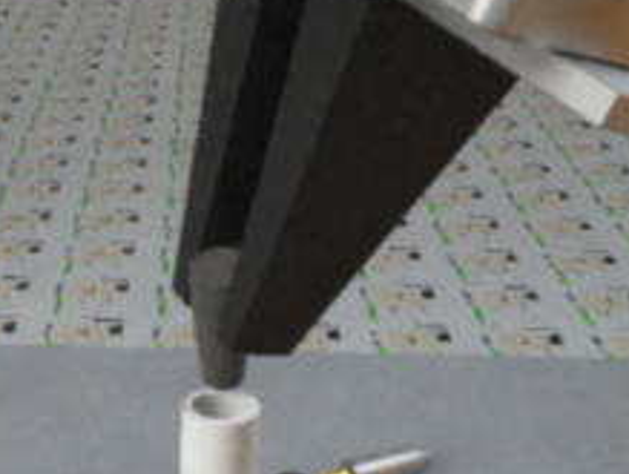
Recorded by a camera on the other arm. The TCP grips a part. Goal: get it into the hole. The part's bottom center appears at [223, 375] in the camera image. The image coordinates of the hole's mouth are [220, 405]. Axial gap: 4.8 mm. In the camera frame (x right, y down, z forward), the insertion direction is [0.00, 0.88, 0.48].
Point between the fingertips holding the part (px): [227, 326]
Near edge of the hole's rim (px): [220, 419]
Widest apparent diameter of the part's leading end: 45 px
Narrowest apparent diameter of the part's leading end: 30 px
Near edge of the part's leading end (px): [223, 390]
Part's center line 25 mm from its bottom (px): [221, 282]
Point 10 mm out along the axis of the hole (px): [222, 362]
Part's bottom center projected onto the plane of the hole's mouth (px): [222, 395]
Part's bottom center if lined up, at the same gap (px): [221, 385]
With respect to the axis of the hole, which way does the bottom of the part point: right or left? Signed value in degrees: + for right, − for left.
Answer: 2.4
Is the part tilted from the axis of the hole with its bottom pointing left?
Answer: No
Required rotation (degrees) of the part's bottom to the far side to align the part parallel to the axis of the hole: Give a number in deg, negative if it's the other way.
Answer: -16.4
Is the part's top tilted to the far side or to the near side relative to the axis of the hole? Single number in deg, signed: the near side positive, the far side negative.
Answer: 16.4
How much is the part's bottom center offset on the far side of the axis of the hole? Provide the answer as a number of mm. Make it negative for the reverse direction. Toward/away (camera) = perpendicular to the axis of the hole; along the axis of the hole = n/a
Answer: 4.5
